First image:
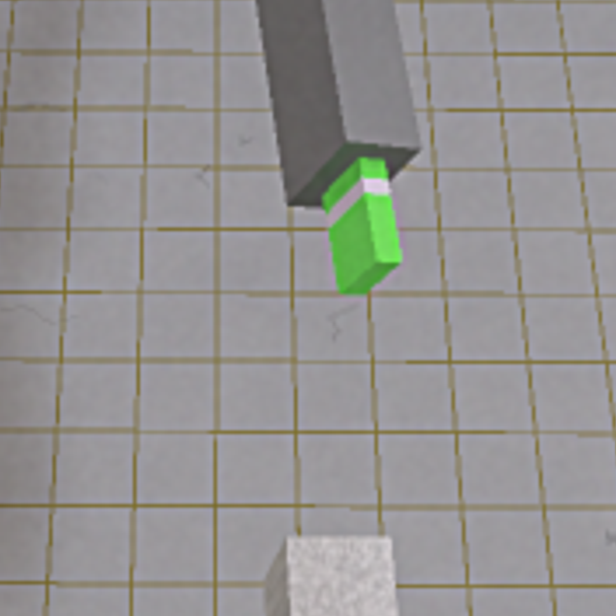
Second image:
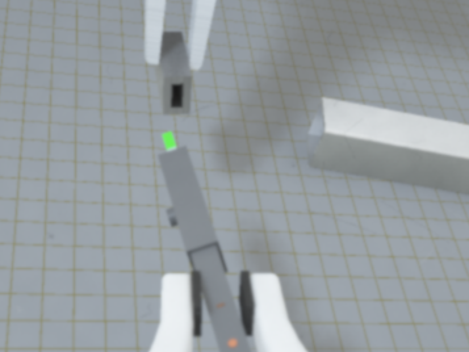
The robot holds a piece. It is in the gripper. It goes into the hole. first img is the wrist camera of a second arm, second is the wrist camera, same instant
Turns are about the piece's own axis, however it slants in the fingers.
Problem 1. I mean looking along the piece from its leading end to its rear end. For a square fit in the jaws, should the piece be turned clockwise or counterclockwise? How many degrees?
counterclockwise, 15 degrees
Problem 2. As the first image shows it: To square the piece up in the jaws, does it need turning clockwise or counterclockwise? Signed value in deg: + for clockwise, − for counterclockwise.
-15
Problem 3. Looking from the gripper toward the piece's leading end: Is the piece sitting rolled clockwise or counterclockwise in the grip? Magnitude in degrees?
counterclockwise, 15 degrees
